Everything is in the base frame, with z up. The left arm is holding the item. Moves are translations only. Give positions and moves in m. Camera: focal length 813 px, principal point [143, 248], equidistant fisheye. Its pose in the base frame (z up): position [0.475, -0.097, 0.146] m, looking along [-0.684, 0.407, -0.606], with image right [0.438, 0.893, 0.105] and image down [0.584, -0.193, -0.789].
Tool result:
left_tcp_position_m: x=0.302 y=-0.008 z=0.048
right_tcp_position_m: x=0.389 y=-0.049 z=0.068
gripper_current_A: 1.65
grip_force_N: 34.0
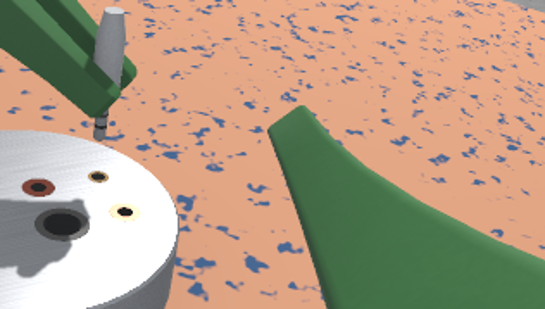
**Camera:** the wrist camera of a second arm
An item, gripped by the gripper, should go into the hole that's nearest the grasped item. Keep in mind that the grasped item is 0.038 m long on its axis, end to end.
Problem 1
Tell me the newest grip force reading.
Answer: 34.0 N

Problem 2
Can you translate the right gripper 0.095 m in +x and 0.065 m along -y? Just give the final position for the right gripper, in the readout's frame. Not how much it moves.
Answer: x=0.484 y=-0.114 z=0.068
